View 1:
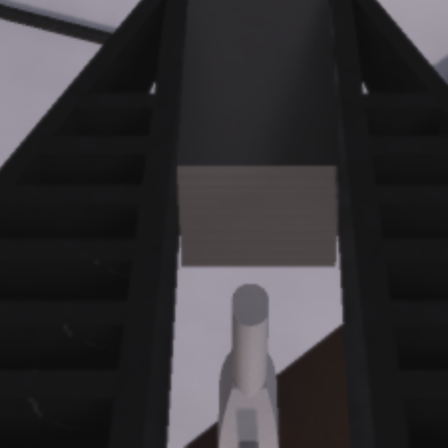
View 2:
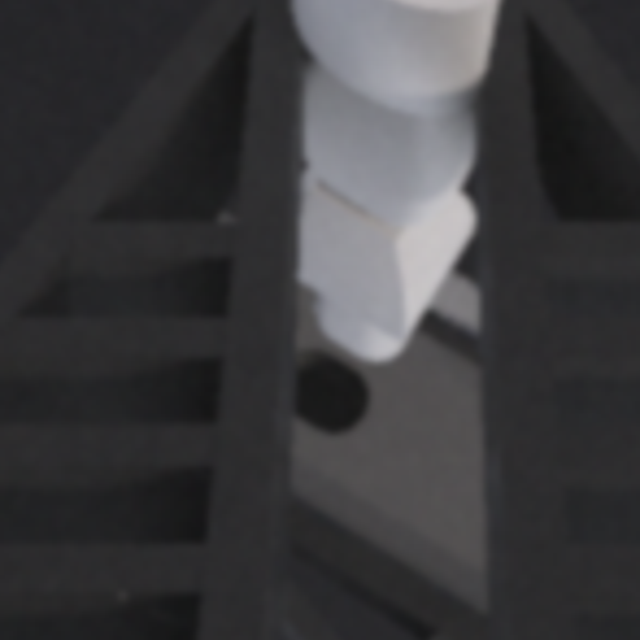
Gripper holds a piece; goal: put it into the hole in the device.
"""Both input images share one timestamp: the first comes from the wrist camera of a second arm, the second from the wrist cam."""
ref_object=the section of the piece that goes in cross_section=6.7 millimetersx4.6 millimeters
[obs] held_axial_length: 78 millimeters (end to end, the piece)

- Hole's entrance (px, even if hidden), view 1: [262, 131]
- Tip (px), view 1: [250, 304]
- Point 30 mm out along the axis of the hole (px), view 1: [262, 300]
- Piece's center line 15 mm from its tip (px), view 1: [248, 381]
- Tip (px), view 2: [362, 319]
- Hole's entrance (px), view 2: [322, 390]
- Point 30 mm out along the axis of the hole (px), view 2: [313, 304]
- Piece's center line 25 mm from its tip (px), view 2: [371, 228]
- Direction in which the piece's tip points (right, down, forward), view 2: [-0.04, 0.43, 0.90]
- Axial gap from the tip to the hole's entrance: 0.0269 m
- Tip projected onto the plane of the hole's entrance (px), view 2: [365, 395]
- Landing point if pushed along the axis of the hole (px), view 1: [249, 150]
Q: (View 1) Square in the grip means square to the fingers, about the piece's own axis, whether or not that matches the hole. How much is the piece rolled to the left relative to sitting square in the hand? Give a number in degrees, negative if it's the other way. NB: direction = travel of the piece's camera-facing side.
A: -32
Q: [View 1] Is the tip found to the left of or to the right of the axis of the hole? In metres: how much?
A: Left, 0.0014 m
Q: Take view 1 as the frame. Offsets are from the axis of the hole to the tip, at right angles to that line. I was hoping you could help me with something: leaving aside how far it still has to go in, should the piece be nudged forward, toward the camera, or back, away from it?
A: back
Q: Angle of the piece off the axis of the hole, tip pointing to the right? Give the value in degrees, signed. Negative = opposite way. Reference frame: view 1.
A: +1
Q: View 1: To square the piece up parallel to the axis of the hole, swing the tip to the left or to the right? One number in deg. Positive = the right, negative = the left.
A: -1
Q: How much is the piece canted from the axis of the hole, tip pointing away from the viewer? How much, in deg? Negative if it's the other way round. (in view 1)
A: +1
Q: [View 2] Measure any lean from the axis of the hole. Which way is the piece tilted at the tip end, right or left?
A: Left
